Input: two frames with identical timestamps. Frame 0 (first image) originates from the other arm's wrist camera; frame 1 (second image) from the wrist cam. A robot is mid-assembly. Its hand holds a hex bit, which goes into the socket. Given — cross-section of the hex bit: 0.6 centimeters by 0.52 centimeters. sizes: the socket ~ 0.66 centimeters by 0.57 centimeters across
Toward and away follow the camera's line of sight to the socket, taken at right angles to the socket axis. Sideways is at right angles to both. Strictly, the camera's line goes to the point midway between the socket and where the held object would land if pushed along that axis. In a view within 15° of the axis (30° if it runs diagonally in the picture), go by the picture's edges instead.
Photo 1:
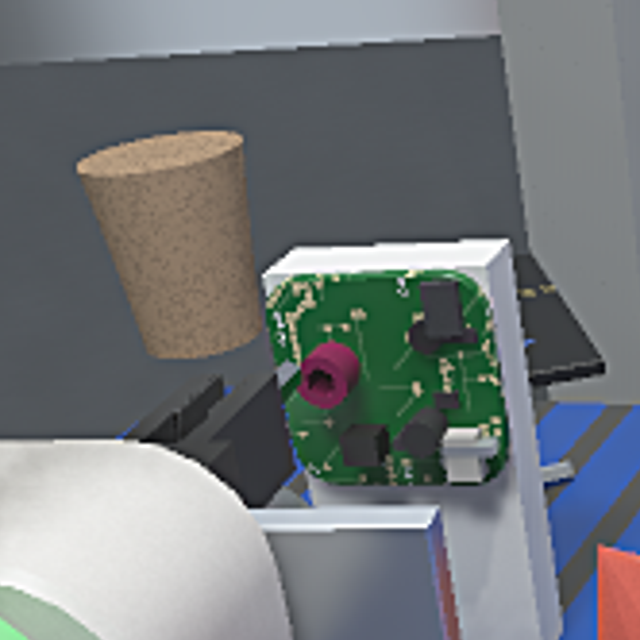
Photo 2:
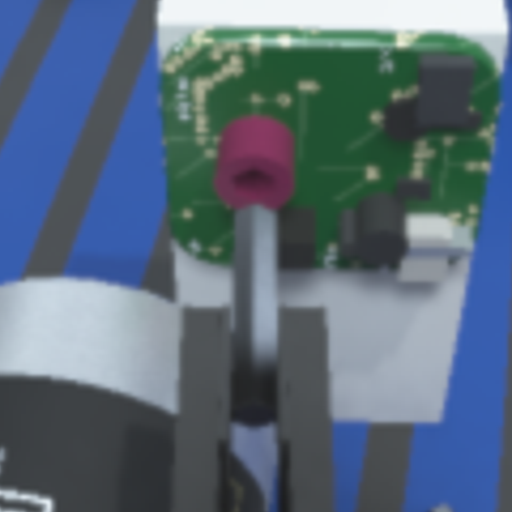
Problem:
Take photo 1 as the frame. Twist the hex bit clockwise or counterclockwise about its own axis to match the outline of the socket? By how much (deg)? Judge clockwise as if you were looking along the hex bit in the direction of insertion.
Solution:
Can't tell exactly from this view: probably between 6° clockwise and 22° counterclockwise. I'd look again from closer, or from another side.

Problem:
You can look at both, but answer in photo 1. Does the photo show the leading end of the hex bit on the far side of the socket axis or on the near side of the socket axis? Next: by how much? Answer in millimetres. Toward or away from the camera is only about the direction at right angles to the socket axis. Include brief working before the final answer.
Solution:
Photo 1: leading end at (290, 374), socket at (320, 382)
Photo 2: leading end at (254, 218), socket at (253, 184)
Let g be the gap along the axis, d the offset away from photo 1's camera, and s the offset downward in photo 1
s ≈ -5.2 mm
In photo 1 it looks 2.9 mm out along the axis: 0.54 g + 0.84 d + 0.01 s = 2.9
In photo 2 it looks 0.4 mm across the axis (right is positive): -0.75 d + 0.66 s = 0.4
Solving: g = 13.4 mm, d = -5.1 mm
Answer: near side, 5.1 mm
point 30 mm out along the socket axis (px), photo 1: (258, 446)
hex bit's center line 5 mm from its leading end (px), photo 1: (280, 384)
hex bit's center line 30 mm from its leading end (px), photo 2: (254, 408)
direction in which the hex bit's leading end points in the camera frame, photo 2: [0.00, -0.68, 0.74]
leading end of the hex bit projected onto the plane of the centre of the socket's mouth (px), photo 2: (259, 147)
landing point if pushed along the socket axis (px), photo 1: (316, 348)

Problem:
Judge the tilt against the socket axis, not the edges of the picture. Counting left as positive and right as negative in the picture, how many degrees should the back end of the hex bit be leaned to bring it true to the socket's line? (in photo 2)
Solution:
2°

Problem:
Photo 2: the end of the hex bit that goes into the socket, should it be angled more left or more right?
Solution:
right
